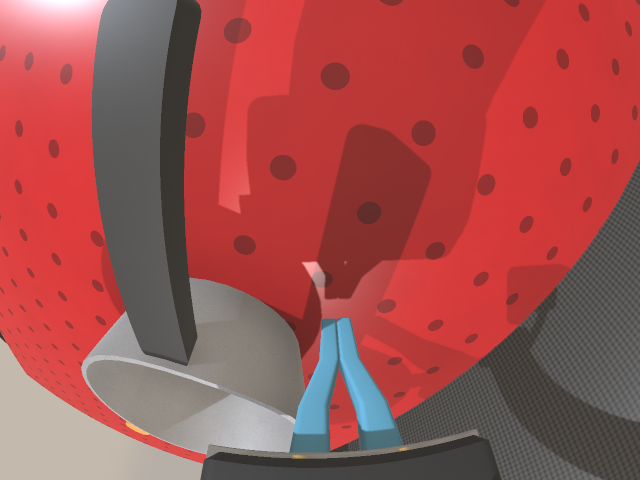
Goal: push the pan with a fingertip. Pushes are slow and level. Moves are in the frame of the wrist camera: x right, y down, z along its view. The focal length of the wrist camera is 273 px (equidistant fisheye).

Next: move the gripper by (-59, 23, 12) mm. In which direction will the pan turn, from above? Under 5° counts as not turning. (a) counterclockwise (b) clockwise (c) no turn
c

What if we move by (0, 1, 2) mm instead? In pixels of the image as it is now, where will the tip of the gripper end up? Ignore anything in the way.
(335, 326)

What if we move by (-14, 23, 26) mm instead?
(311, 346)

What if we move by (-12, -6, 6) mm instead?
(314, 312)

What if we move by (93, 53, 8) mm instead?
(465, 382)

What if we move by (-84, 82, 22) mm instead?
(220, 411)

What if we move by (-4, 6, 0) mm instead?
(328, 335)
